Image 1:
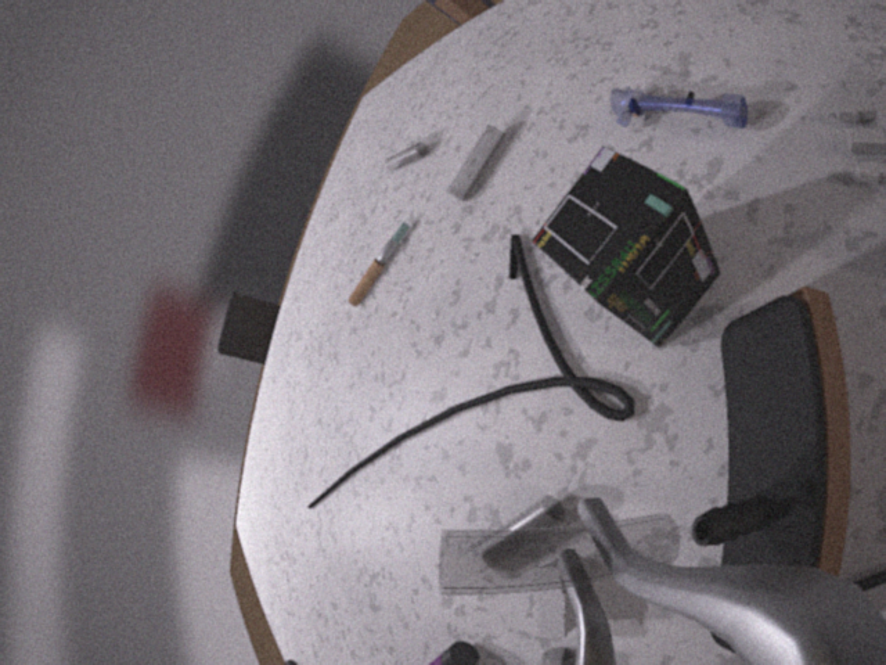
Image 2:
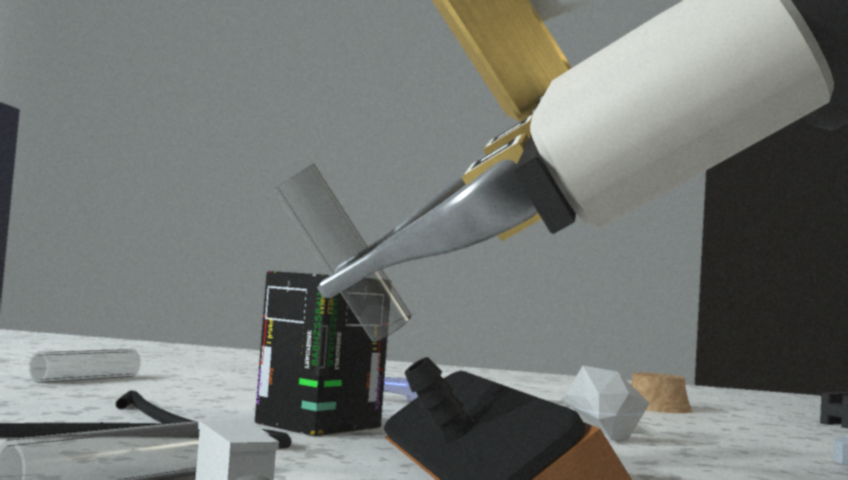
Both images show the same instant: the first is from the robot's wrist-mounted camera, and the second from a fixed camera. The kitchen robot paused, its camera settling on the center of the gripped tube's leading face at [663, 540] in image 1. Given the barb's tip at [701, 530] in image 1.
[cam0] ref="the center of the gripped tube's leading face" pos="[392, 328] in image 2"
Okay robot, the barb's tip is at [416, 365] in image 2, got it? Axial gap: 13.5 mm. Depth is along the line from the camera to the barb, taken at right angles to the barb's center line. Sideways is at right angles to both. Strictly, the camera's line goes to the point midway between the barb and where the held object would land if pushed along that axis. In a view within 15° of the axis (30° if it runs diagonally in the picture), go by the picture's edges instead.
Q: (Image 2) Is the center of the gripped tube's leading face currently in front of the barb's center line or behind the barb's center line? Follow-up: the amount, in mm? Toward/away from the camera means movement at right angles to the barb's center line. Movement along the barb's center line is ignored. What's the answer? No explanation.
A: 0.0 mm
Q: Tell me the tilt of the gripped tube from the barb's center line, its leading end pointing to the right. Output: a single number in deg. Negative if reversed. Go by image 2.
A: 0.0
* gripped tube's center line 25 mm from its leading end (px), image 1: [573, 556]
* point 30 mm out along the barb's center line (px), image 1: [606, 551]
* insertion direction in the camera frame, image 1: [1.00, 0.07, 0.03]
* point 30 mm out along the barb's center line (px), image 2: [362, 282]
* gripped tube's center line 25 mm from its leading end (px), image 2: [346, 258]
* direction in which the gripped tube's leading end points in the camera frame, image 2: [0.53, 0.84, 0.12]
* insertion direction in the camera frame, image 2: [0.53, 0.84, 0.12]
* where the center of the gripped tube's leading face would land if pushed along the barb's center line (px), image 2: [416, 365]
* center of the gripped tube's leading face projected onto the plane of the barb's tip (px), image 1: [701, 530]
